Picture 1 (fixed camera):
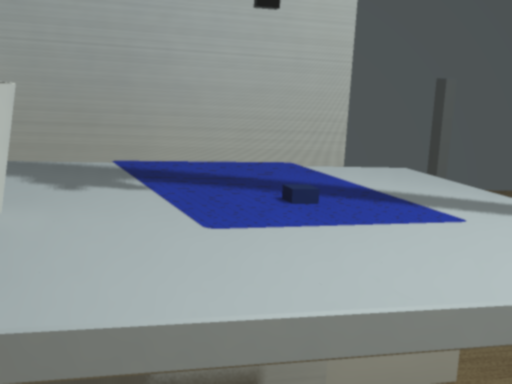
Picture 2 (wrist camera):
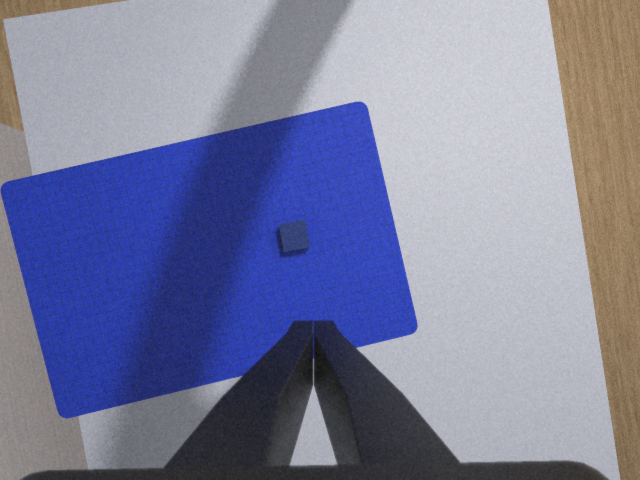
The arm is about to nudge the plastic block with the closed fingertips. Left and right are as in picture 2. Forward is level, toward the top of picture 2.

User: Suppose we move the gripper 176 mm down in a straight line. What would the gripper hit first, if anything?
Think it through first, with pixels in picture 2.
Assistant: Path of the gripper's tip: (313, 343) to (313, 283)
Height above the table: 190 mm to 14 mm
Nothing is in the way.
Answer: Nothing
